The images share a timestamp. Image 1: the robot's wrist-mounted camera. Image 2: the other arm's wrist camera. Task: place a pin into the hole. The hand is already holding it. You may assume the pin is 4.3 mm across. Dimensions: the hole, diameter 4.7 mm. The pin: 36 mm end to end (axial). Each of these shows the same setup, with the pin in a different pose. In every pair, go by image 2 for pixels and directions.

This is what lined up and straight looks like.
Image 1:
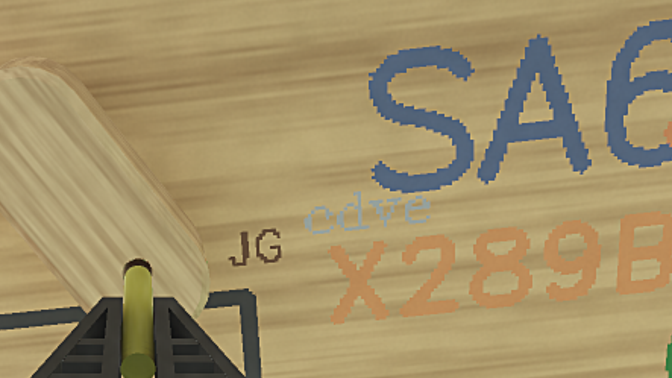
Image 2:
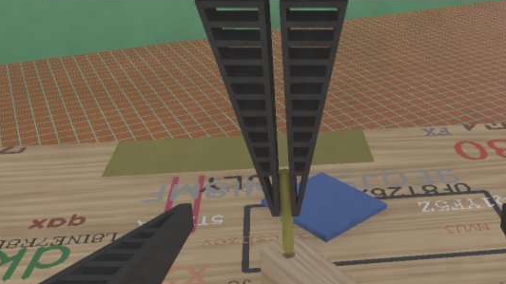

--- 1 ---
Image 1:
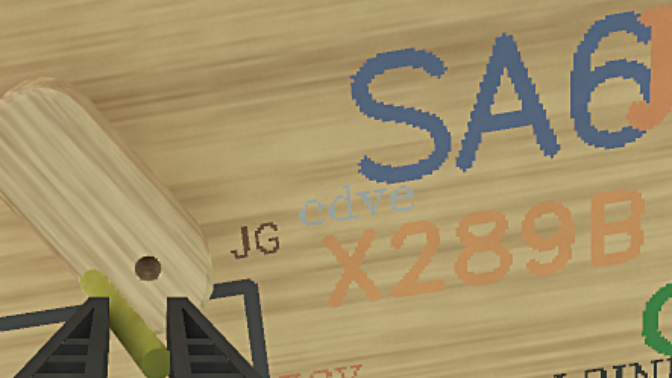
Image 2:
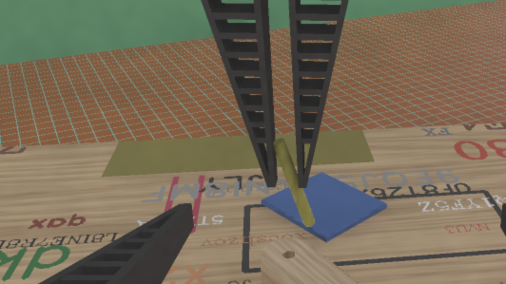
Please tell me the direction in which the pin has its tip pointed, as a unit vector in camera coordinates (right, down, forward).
[0.27, 0.82, 0.51]
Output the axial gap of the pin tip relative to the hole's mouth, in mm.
16.3 mm

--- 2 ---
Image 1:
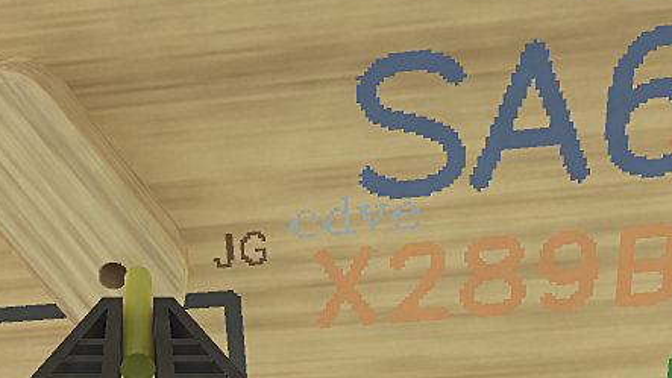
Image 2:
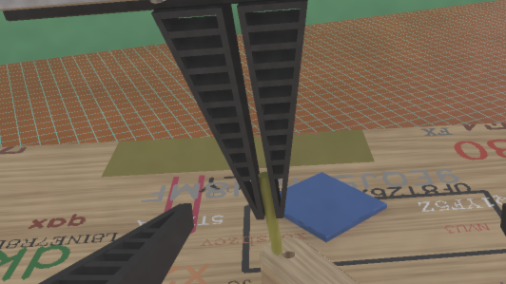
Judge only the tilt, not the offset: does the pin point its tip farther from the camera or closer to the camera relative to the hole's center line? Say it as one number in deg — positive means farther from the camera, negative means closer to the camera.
2
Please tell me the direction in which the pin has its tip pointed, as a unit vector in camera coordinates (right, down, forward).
[0.07, 0.83, 0.55]
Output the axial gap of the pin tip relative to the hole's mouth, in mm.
1.0 mm

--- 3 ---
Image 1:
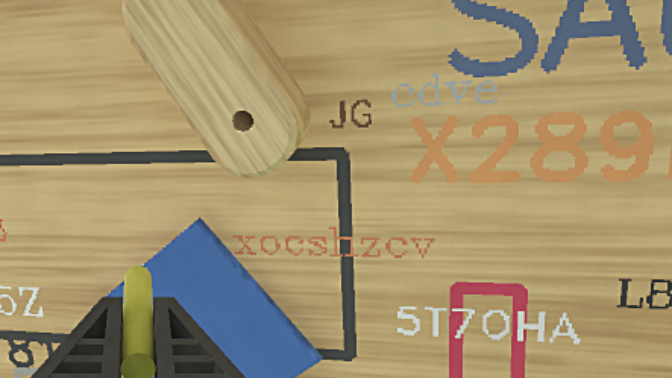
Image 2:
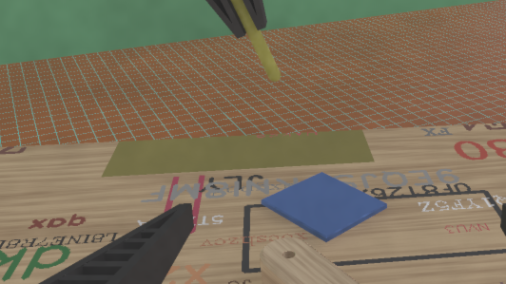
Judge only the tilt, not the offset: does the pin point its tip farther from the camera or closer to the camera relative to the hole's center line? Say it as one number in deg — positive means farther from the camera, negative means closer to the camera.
3
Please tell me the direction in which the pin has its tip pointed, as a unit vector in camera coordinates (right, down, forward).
[0.35, 0.75, 0.56]
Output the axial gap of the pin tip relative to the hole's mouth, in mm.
67.6 mm

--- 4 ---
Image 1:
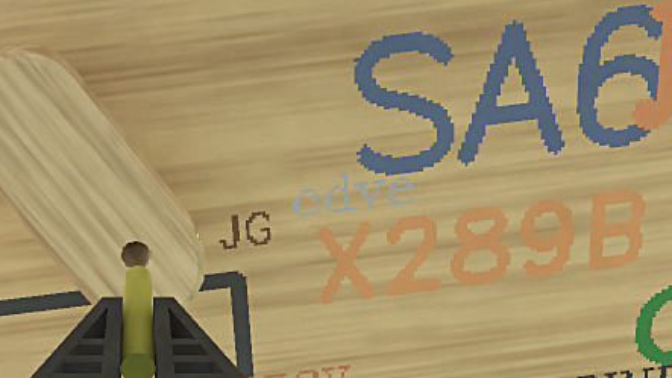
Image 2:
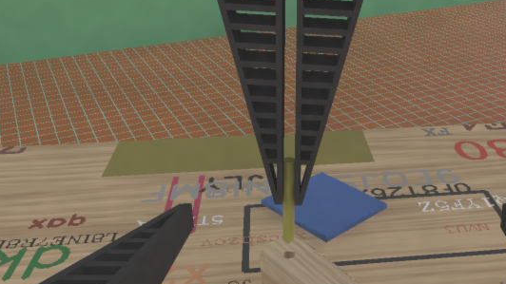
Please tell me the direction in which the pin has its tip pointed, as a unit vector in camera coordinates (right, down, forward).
[-0.06, 0.86, 0.51]
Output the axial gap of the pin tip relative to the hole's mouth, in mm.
4.7 mm

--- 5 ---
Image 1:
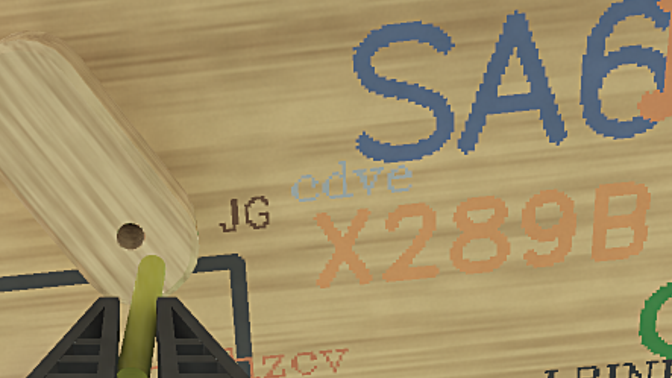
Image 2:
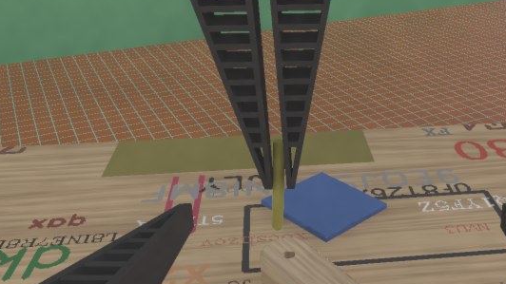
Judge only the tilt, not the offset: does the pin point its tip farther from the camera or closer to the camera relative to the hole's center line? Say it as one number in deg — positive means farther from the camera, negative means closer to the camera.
-5
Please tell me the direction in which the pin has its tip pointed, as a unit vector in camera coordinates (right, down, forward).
[-0.07, 0.90, 0.44]
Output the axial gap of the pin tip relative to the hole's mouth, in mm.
11.4 mm
